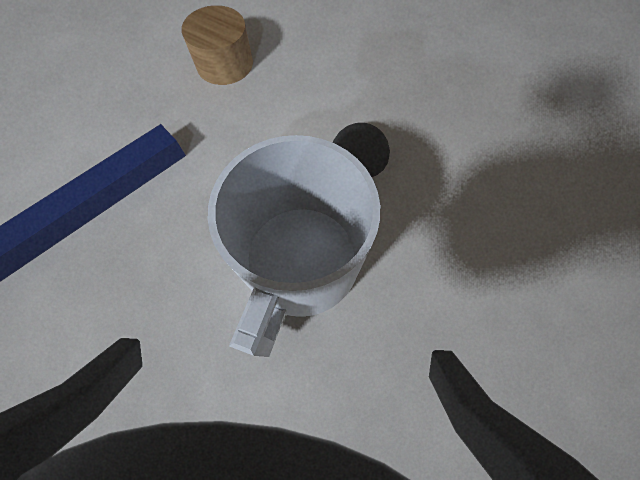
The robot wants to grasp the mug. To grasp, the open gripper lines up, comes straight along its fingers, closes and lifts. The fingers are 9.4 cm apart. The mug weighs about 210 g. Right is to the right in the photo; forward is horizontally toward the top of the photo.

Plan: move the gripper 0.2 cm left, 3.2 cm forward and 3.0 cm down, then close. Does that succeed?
No

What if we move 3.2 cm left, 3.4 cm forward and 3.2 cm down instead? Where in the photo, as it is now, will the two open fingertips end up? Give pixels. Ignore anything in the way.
[121, 275] and [327, 283]

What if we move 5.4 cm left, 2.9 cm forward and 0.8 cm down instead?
[21, 274] and [270, 283]
